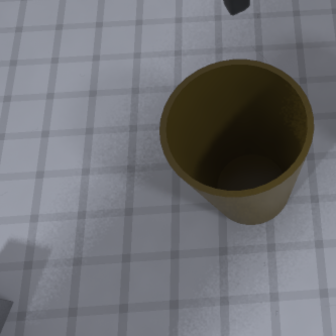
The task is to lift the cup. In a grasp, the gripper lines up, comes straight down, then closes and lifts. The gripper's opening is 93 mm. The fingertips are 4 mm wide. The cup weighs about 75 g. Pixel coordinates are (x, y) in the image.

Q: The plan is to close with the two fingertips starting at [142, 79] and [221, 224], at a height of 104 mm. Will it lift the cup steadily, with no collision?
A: No.
